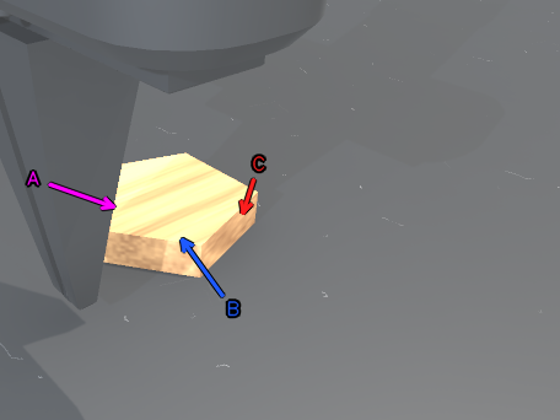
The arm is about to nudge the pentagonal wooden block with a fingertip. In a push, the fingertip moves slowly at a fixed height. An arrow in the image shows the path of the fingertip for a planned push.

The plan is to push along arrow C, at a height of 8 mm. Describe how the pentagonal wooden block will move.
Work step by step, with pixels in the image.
The push goes from (253, 180) to (243, 212).
In the image, it goes mostly down.
The center of mass is at (163, 210).
The push's line passes right of the center of mass.
Pushing down, right of the center of mass, turns it clockwise.
Answer: It slides, and turns clockwise by about 15° (seen from above).
